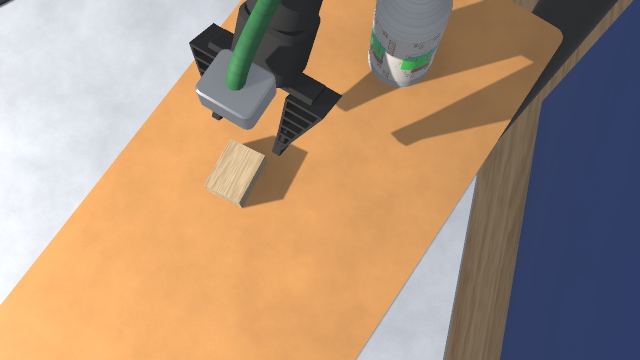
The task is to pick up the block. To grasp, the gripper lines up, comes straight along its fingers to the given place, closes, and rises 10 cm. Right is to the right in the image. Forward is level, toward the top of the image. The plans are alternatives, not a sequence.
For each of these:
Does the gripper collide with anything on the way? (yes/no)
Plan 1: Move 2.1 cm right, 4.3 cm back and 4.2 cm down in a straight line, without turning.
yes
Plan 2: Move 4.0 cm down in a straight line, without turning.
no
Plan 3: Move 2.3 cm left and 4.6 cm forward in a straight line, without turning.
no
